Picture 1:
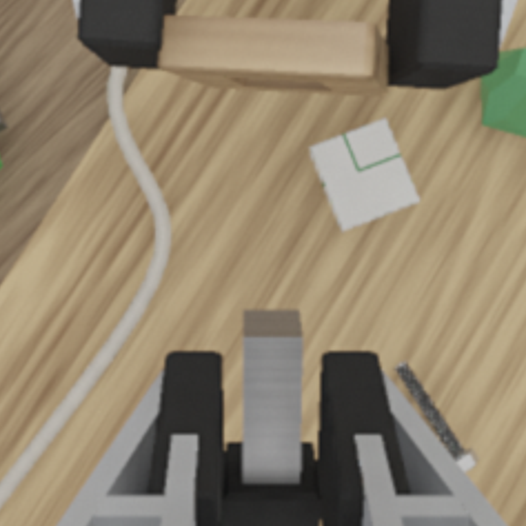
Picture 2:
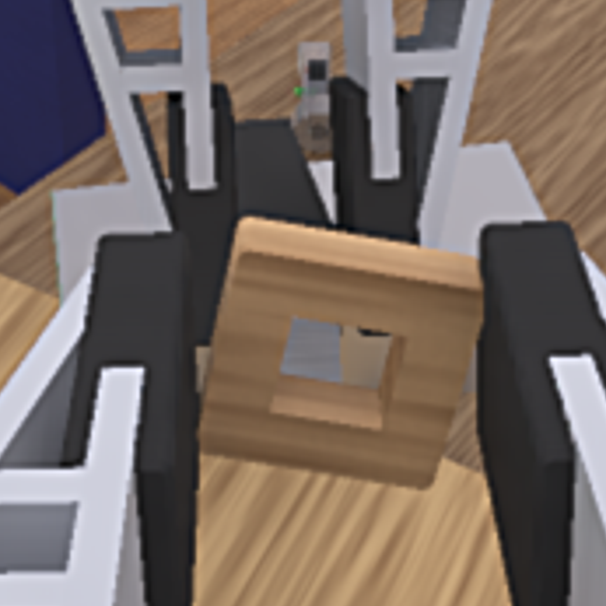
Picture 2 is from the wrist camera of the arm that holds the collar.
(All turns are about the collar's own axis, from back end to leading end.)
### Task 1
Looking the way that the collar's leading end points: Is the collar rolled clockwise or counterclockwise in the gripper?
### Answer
clockwise
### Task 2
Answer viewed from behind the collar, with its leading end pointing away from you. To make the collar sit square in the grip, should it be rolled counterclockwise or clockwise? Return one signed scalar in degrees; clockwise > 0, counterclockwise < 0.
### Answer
-13
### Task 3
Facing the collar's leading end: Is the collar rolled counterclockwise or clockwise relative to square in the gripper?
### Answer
counterclockwise
